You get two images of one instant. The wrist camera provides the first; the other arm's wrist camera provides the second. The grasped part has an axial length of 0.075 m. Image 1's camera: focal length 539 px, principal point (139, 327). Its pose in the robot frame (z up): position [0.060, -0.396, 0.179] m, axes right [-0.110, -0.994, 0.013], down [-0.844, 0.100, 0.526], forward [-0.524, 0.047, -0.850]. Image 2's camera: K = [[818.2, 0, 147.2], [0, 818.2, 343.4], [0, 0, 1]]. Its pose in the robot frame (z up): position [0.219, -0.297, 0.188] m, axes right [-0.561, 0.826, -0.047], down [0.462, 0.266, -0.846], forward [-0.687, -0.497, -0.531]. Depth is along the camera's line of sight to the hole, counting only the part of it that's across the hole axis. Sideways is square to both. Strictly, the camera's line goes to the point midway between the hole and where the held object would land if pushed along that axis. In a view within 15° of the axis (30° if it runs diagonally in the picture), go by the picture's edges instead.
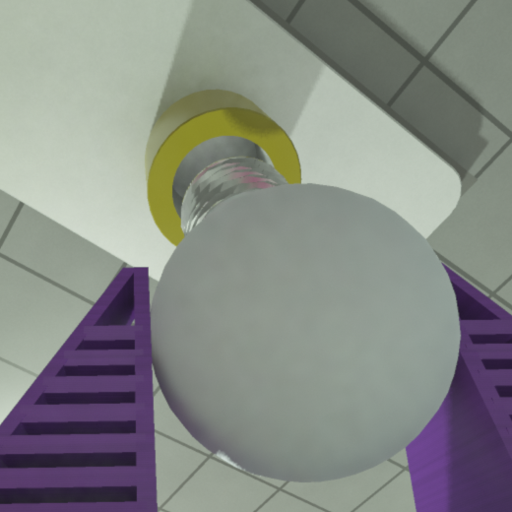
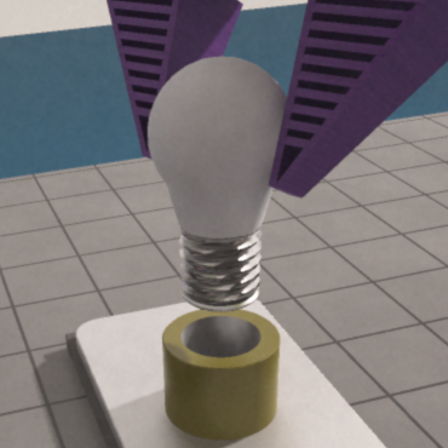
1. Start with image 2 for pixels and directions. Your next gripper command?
It's lined up and straight, so guide it straight in.
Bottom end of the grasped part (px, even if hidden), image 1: (234, 209)
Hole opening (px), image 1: (224, 189)
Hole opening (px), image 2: (220, 335)
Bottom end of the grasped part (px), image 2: (220, 294)
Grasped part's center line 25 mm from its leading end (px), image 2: (220, 223)
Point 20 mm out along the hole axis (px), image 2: (220, 283)
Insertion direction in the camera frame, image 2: [0.05, 0.85, 0.53]
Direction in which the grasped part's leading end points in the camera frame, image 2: [0.05, 0.84, 0.53]
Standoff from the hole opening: 16 mm
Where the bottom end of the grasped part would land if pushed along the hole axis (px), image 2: (220, 336)
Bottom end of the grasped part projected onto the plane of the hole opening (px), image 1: (224, 188)
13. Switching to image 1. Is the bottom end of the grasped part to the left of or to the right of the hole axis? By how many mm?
0 mm
